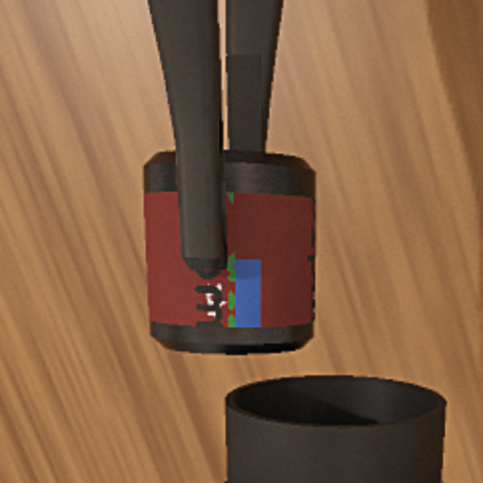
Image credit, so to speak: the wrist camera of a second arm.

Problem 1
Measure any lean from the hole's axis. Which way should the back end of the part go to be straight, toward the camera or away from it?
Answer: Toward the camera, by 3°.
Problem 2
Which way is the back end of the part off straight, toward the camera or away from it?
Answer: Away from the camera, by 3°.
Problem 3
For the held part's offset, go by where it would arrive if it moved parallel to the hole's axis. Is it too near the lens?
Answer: No
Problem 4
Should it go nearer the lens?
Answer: Yes
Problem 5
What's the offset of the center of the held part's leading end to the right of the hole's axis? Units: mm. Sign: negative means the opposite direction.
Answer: -18.1
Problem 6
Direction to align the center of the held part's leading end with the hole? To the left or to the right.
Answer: Right
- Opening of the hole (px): (335, 397)
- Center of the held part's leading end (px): (233, 345)
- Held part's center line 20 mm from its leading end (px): (231, 230)
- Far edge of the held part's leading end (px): (237, 337)
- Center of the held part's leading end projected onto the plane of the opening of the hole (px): (234, 385)
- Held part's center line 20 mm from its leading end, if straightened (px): (230, 230)
